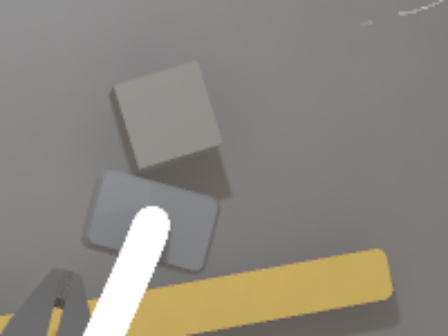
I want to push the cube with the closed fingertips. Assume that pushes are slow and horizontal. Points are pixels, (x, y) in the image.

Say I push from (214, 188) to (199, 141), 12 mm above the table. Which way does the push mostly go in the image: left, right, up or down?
up

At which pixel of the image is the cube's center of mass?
(164, 119)

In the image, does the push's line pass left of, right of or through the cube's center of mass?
Right of it

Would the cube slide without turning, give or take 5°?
No.
